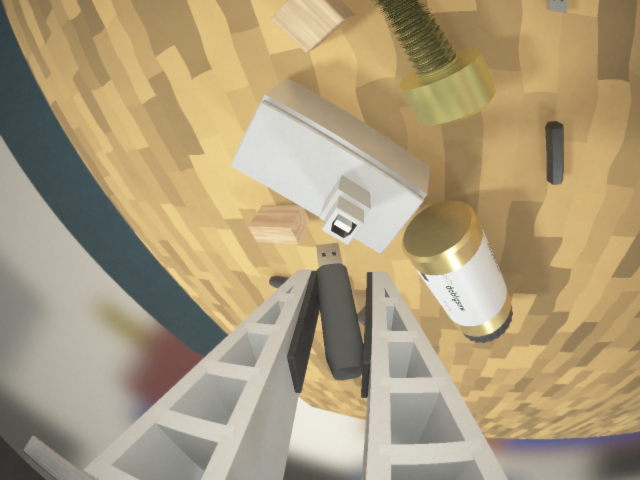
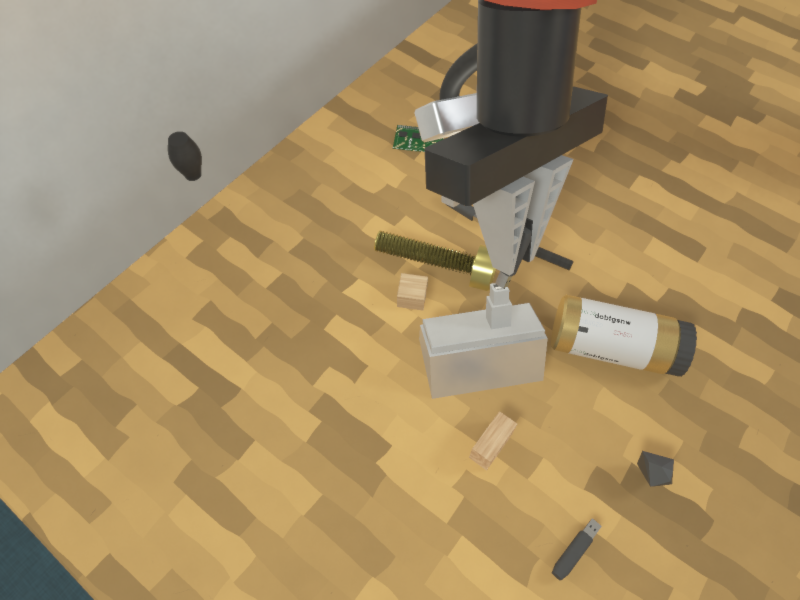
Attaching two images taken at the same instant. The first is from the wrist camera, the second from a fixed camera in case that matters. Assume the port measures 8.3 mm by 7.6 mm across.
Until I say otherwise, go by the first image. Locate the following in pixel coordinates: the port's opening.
[342, 227]

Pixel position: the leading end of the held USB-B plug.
[327, 250]

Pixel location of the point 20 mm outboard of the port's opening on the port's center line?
[338, 254]

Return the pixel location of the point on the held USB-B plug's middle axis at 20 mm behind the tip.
[334, 293]

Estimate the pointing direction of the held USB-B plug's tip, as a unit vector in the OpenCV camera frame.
[-0.10, -0.64, 0.76]

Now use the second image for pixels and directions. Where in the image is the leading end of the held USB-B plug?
[501, 284]

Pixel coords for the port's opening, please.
[499, 286]

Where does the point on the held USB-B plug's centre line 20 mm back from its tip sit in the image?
[511, 263]

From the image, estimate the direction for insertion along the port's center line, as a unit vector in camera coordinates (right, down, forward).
[0.07, 0.80, 0.59]

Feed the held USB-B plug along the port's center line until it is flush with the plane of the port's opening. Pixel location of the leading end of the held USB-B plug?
[501, 292]

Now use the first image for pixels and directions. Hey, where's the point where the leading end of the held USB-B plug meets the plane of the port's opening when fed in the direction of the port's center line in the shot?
[329, 241]

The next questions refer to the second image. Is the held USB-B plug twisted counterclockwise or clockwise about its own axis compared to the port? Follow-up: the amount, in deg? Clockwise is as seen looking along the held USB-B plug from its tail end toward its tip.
34° counterclockwise

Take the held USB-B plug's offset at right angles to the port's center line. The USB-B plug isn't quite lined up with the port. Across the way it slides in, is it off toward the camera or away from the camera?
toward

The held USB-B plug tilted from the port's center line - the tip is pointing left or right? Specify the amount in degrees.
18° left

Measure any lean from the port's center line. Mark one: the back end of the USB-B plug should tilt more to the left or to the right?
left
